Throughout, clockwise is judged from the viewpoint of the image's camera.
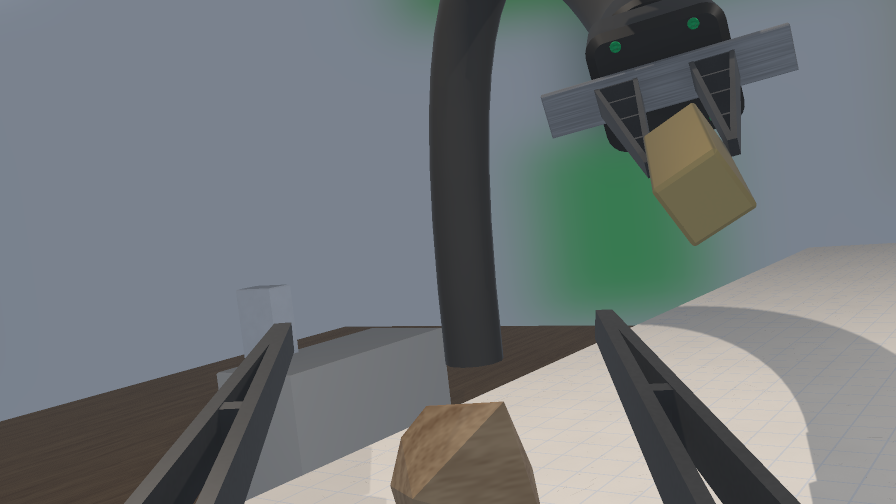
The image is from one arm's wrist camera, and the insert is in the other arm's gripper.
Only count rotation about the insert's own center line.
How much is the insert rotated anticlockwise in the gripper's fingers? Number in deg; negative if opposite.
21
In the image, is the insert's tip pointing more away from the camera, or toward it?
toward
